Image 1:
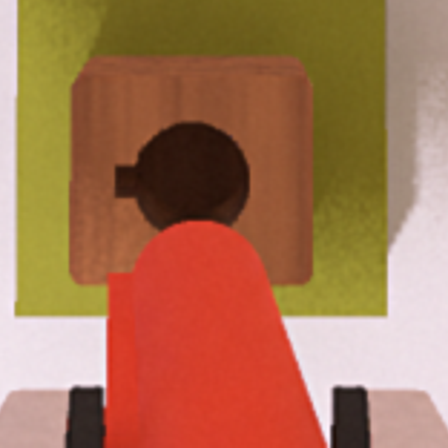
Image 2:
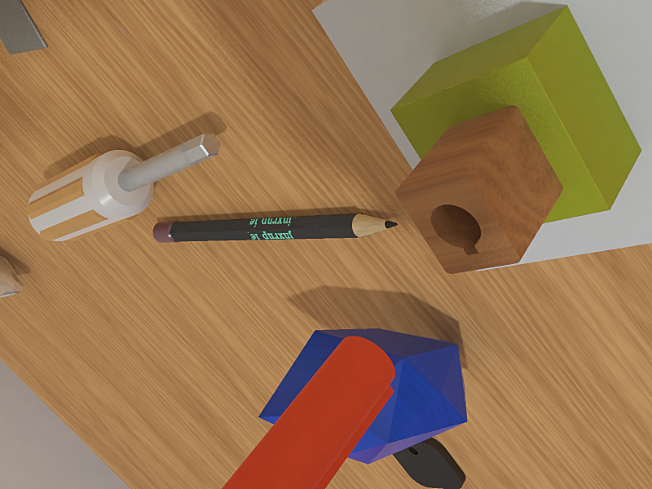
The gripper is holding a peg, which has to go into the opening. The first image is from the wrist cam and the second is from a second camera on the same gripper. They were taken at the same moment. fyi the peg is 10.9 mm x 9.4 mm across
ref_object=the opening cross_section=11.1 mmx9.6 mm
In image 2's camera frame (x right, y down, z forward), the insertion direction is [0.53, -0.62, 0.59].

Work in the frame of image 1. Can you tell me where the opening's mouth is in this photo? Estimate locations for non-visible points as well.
(191, 181)
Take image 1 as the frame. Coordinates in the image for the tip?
(198, 290)
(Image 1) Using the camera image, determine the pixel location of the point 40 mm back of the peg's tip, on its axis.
(223, 418)
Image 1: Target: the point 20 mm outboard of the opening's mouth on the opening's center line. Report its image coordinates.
(188, 215)
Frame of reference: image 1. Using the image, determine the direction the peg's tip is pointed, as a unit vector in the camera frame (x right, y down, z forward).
[-0.04, 0.09, 1.00]
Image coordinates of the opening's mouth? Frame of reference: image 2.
(455, 227)
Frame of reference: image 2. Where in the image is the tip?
(367, 360)
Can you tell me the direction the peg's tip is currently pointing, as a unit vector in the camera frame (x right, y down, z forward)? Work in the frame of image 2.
[0.55, -0.58, 0.60]
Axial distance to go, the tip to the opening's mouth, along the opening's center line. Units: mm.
34.6 mm
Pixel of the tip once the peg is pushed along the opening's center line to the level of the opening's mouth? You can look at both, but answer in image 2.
(466, 220)
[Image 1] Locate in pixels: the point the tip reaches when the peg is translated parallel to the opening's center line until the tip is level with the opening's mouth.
(201, 219)
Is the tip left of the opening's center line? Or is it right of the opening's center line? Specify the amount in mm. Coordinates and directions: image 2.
right, 0.9 mm
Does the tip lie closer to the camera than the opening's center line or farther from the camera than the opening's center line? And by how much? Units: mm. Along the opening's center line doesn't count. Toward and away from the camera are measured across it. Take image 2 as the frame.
closer, 3.0 mm
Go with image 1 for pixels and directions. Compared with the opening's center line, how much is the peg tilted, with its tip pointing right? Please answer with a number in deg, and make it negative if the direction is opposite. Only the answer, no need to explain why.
-2
